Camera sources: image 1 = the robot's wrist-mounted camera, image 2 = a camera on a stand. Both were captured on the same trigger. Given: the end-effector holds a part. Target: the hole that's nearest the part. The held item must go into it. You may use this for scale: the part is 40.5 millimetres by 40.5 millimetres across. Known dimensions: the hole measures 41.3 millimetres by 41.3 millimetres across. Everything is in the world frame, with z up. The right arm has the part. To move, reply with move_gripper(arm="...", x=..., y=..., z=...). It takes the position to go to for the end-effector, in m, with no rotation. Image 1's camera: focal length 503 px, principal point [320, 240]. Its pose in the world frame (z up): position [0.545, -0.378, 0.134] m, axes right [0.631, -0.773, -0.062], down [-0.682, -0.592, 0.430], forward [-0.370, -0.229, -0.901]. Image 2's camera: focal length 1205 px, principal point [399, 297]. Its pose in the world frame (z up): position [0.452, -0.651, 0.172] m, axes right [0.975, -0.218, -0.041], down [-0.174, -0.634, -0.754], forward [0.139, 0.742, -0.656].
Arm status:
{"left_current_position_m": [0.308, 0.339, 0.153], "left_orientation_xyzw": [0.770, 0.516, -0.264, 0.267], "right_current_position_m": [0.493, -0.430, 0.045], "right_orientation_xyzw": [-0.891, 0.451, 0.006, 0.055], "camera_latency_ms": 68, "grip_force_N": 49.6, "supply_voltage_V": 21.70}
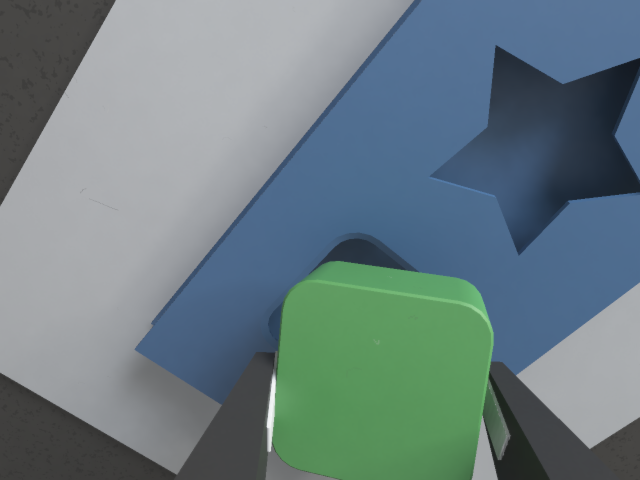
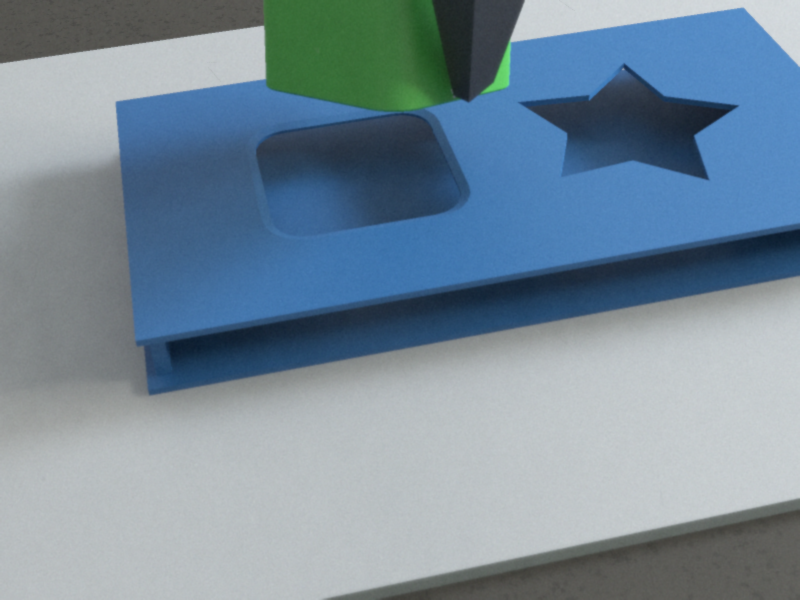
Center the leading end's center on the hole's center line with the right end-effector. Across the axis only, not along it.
move_gripper(arm="right", x=0.485, y=-0.429, z=0.045)
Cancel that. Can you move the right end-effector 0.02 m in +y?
move_gripper(arm="right", x=0.493, y=-0.410, z=0.045)
